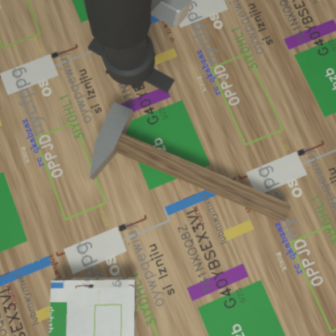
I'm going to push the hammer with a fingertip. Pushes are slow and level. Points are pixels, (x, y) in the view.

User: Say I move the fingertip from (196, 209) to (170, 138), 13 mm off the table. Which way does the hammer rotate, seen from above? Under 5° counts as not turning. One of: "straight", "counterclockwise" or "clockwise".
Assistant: counterclockwise
